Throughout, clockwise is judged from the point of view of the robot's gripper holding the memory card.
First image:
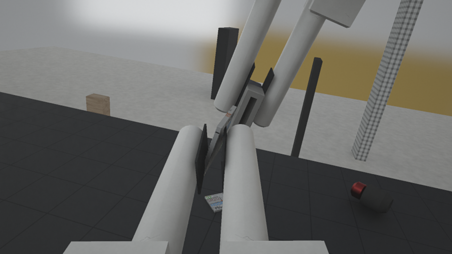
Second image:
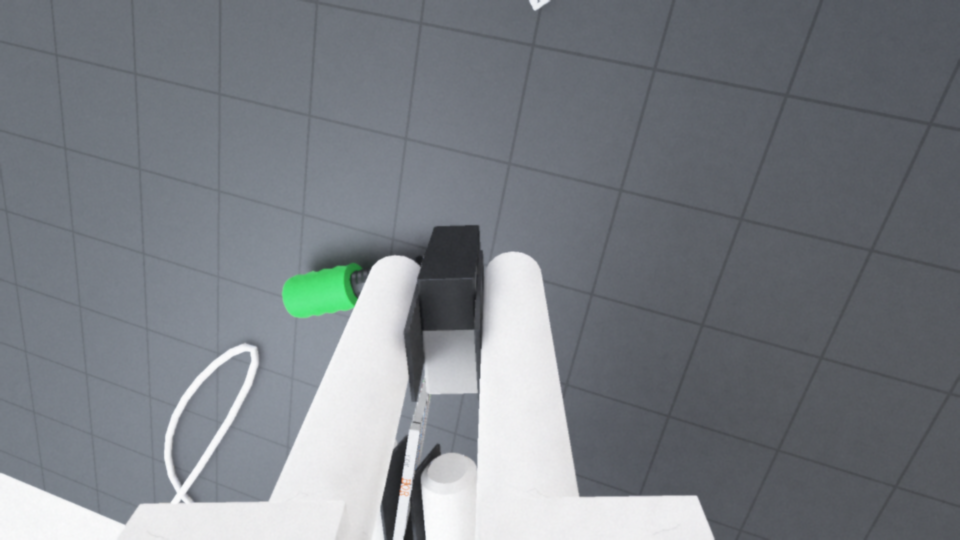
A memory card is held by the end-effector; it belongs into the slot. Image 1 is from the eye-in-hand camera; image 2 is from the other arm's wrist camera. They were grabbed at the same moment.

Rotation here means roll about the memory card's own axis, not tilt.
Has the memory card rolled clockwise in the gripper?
yes
